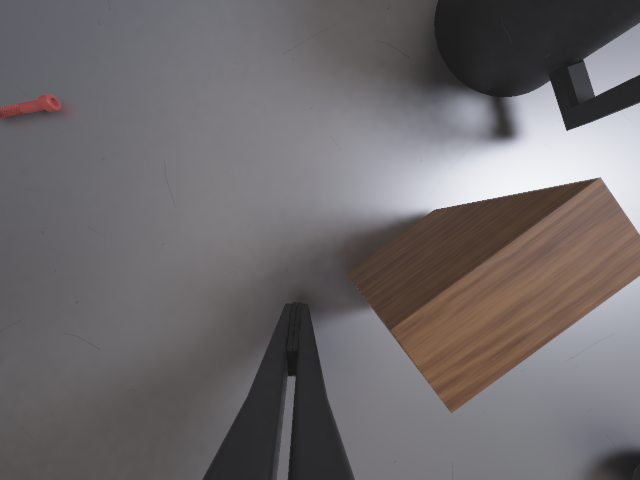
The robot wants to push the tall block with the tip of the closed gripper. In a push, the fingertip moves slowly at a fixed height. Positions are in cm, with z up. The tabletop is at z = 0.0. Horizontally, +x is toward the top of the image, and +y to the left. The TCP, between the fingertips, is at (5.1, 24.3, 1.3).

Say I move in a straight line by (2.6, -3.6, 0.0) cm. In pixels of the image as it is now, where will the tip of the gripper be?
(367, 262)

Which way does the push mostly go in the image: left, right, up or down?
right

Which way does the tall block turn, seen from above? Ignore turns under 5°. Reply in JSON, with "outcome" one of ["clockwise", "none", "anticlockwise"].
{"outcome": "clockwise"}
